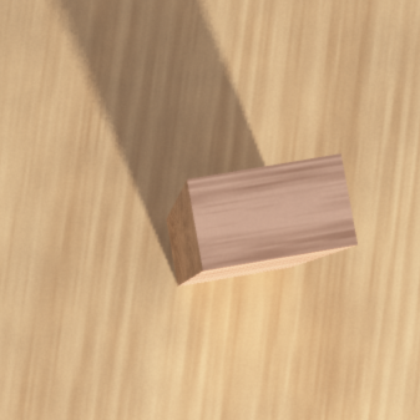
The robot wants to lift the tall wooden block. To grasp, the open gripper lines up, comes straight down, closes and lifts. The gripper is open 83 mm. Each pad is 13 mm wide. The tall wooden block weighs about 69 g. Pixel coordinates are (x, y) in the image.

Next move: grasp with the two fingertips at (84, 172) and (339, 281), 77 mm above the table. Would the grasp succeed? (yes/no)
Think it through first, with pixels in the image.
Way in: clear.
The fingers overlap it by 28 mm from their tips.
They meet a corner or a slope.
That's too steep for friction to hold.
Answer: no
